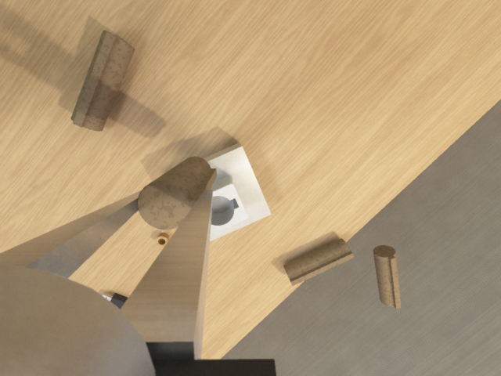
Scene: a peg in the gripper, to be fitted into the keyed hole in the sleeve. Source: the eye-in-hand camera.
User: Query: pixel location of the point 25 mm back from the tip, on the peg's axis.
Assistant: (189, 178)

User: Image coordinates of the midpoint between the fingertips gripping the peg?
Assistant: (179, 192)

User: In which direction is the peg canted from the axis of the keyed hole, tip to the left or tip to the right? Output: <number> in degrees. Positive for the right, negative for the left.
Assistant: 6

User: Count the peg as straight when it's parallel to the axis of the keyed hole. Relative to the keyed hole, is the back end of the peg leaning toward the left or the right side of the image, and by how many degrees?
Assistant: Toward the left side, 6 degrees

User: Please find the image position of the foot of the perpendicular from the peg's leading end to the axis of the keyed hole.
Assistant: (218, 212)

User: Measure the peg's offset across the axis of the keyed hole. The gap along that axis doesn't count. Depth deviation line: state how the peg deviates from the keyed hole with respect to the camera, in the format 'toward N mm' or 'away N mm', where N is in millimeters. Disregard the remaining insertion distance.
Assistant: toward 36.0 mm

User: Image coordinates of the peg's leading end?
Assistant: (196, 171)

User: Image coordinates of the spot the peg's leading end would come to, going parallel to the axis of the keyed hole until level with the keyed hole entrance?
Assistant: (196, 171)

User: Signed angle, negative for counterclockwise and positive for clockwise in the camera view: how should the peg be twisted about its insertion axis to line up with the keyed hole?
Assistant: -24°

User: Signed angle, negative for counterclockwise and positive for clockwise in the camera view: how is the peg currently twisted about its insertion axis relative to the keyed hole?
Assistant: 24°

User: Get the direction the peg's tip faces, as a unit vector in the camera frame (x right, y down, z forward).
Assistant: [-0.02, -0.27, 0.96]

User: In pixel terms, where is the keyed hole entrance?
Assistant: (218, 211)

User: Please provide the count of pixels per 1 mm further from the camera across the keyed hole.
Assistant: 0.9
